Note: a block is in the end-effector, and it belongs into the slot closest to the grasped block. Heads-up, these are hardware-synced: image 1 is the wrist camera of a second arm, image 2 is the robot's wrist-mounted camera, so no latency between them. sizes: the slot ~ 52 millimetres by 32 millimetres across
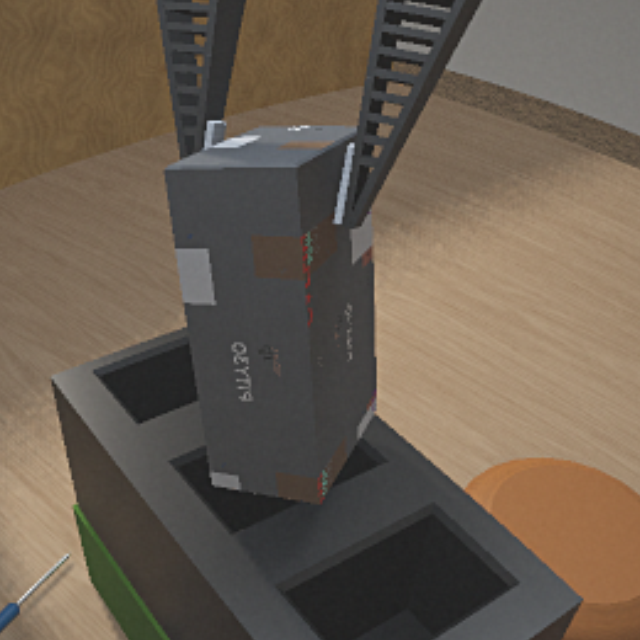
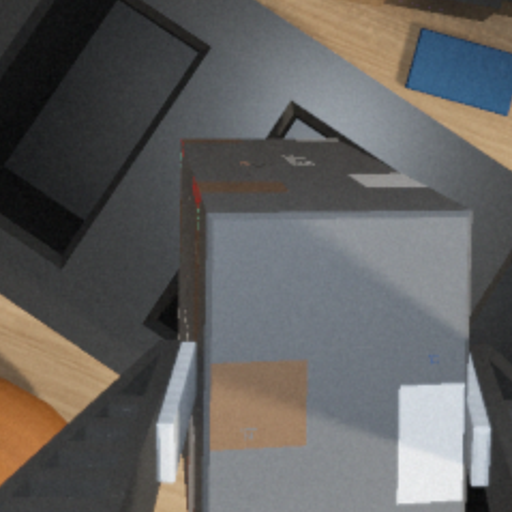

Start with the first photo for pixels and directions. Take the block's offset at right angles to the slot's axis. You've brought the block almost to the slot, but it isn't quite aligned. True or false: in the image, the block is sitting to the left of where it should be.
False
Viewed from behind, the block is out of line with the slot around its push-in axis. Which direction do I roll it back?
Clockwise
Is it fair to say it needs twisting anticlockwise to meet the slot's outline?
No
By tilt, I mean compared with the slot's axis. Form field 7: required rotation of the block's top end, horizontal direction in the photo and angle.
Right, 7°
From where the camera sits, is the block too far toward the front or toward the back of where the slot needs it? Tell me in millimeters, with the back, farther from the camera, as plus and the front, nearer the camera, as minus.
-2 mm
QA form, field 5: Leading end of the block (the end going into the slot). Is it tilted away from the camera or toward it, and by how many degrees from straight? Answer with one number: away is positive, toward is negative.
-9°
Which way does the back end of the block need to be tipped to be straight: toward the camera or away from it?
The back end needs to be tipped toward the camera.
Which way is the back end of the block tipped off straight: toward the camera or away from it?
The back end is tipped away from the camera.
